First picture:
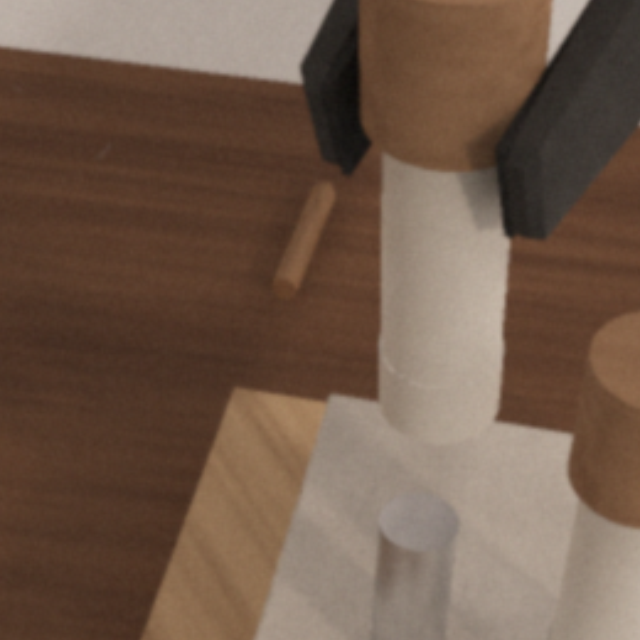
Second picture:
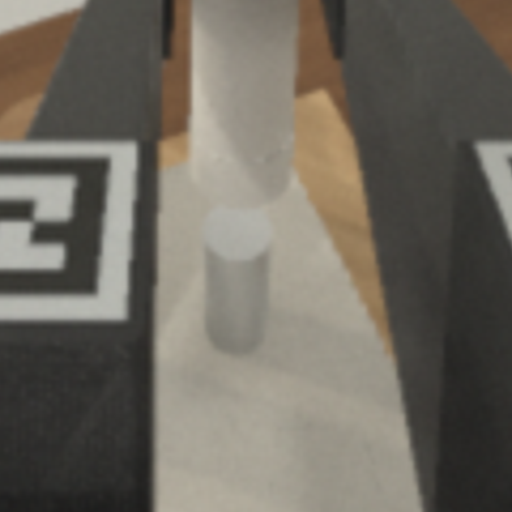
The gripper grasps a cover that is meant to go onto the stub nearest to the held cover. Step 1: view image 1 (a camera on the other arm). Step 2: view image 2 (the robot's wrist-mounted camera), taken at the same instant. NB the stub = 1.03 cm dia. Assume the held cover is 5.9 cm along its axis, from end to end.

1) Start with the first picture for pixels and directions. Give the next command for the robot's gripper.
Tilt the cover's upper end 3 deg right and 4 deg away from the camera, pivoting on its lower end. Shift the cover 1 mm left and 2 mm towards the camera. Then push it straight on.
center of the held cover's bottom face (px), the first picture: (438, 401)
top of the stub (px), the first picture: (419, 521)
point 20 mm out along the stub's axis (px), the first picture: (431, 405)
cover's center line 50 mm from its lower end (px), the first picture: (454, 32)
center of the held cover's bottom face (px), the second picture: (241, 168)
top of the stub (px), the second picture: (237, 229)
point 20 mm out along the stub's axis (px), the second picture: (238, 146)
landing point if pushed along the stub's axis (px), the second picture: (239, 245)
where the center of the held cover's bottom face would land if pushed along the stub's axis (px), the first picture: (427, 508)
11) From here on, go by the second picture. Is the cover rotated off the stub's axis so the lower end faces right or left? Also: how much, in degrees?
0 deg
